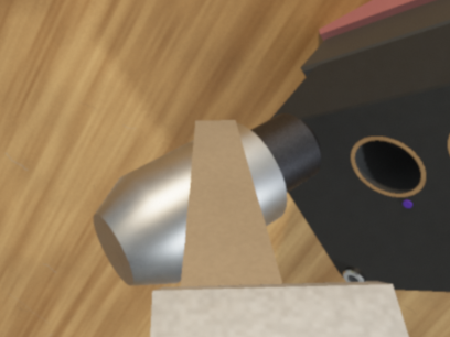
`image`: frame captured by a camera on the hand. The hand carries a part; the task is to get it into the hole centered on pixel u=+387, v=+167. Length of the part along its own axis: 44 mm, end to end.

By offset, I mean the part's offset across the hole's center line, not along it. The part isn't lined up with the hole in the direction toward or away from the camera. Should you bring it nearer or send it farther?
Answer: Farther
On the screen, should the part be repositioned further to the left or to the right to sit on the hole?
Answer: It should be repositioned further to the right.
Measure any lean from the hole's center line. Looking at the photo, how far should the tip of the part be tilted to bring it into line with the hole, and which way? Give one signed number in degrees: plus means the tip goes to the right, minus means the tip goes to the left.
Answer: -19.4°
